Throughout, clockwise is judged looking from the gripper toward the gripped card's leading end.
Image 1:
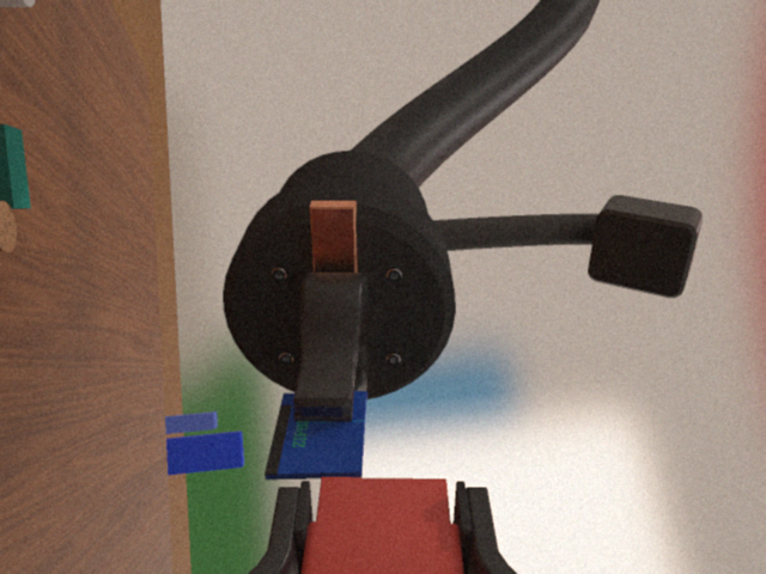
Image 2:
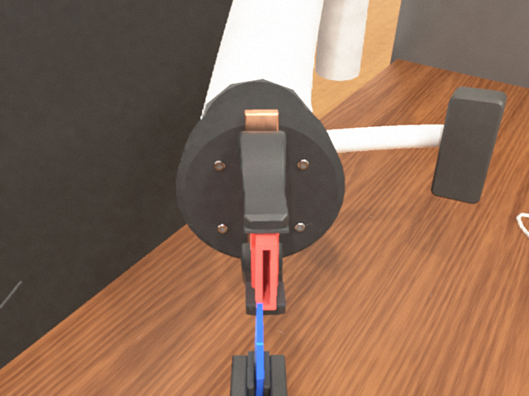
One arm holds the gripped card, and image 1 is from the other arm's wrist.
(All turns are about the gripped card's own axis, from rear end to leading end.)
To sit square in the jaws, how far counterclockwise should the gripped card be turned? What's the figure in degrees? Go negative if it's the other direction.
+3

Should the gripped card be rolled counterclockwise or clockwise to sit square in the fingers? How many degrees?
counterclockwise, 3°

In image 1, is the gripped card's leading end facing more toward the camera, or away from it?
toward
